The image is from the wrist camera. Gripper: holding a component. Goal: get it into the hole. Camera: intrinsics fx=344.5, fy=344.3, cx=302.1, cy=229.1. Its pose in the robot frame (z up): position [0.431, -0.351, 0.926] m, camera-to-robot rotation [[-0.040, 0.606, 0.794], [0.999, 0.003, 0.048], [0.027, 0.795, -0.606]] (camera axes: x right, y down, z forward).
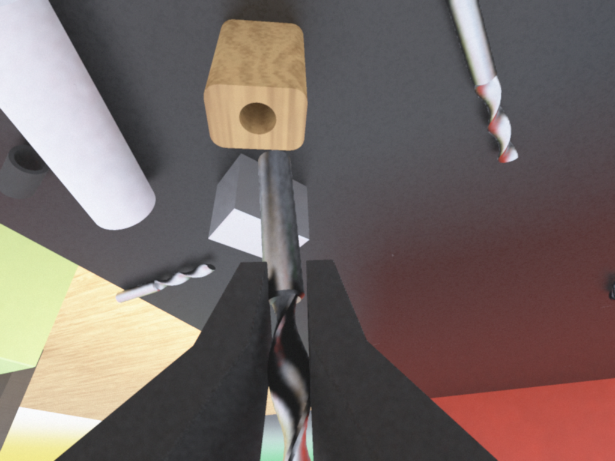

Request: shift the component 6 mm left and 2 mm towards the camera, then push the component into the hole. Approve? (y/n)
No. Swing the component's back end 5° left and 6° towards the camera, pivoting on its leading end. Then make that move, and guide it straight in.
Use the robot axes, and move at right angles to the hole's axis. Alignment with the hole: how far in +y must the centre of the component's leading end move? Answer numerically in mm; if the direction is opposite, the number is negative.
-5
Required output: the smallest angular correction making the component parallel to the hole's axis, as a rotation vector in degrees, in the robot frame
[4, -6, 0]
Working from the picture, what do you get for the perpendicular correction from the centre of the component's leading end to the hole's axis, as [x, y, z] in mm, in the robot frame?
[-2.7, -5.3, 0.0]
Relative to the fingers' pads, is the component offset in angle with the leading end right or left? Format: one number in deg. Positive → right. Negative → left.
-4
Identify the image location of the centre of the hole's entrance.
(257, 119)
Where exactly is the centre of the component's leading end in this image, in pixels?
(274, 159)
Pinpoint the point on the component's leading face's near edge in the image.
(275, 150)
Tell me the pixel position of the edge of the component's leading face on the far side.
(273, 167)
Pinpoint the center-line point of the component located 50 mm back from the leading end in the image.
(287, 333)
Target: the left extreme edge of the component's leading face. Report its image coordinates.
(261, 158)
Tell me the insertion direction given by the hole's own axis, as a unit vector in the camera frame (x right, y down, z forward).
[-0.03, -0.80, 0.61]
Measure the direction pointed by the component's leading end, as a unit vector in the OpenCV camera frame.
[-0.10, -0.86, 0.51]
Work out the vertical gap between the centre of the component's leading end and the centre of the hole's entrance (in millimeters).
15 mm
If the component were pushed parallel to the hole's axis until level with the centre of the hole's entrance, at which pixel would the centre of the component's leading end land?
(275, 126)
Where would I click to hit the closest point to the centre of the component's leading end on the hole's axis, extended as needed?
(255, 151)
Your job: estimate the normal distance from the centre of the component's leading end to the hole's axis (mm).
6 mm
